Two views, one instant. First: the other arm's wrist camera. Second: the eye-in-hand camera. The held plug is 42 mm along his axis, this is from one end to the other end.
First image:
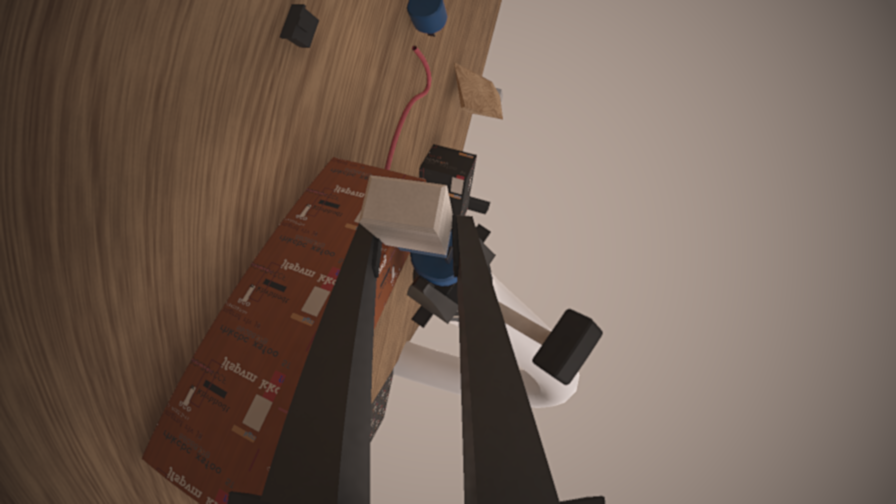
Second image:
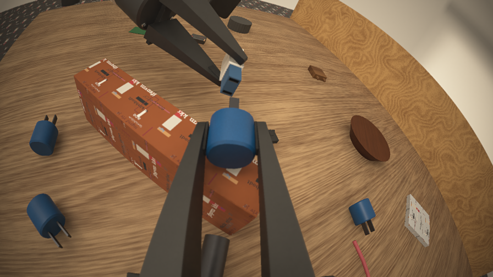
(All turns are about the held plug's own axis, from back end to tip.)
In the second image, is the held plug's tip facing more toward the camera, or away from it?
away
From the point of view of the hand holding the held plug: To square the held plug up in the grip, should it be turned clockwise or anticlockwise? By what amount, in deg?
anticlockwise, 12 degrees
